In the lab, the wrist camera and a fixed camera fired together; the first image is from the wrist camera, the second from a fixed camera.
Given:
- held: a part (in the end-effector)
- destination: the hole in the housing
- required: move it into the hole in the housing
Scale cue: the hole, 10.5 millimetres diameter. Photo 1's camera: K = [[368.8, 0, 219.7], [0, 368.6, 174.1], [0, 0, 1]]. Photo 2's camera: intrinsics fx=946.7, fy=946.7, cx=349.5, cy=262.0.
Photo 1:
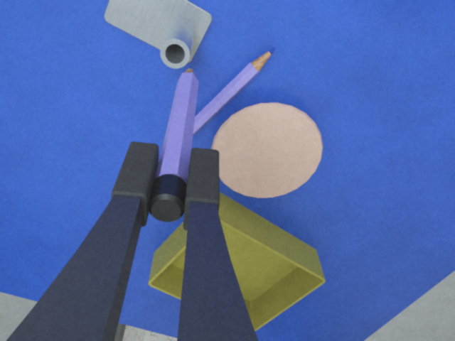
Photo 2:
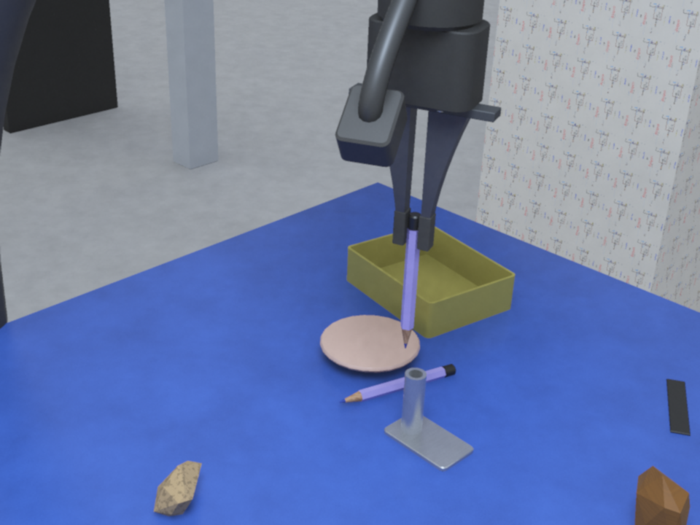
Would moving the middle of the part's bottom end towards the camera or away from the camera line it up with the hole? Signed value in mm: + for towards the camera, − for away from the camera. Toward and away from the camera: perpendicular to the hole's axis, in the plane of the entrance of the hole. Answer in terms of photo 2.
2.7
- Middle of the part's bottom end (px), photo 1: x=190, y=67
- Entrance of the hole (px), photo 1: x=175, y=54
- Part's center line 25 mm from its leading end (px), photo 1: x=187, y=87
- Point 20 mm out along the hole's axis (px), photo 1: x=171, y=66
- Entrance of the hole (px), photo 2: x=415, y=373
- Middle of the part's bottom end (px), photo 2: x=405, y=348
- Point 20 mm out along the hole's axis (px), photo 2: x=417, y=350
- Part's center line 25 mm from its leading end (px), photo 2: x=407, y=318
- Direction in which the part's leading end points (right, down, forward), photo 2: [-0.04, 0.88, 0.47]
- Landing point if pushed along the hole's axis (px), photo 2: x=403, y=370
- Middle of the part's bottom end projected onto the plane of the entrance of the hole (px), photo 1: x=192, y=55
